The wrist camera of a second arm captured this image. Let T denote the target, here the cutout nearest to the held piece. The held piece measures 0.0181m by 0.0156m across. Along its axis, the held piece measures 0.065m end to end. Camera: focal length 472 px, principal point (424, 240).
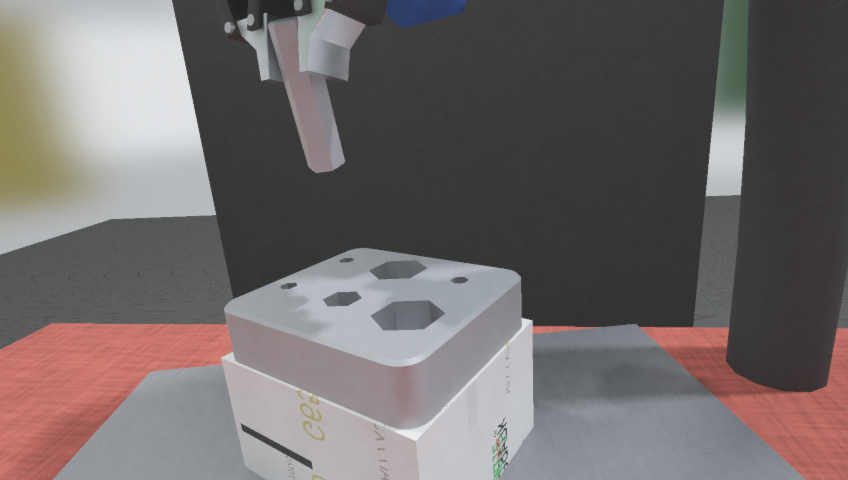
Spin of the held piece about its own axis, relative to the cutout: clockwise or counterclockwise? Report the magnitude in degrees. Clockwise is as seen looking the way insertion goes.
Counterclockwise, 3°
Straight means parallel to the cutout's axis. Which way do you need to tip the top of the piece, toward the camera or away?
away
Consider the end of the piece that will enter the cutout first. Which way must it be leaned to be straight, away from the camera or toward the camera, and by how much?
Toward the camera, 14°
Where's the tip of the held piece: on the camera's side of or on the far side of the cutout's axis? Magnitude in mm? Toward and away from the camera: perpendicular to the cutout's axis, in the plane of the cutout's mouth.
Far side, 1.2 mm
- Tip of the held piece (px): (327, 166)
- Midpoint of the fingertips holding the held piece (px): (305, 80)
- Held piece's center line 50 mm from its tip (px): (298, 57)
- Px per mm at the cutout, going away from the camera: 0.7
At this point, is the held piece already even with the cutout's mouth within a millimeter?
No
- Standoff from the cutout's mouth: 68.5 mm
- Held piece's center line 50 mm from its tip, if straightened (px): (312, 54)
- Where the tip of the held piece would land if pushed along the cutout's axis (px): (344, 297)
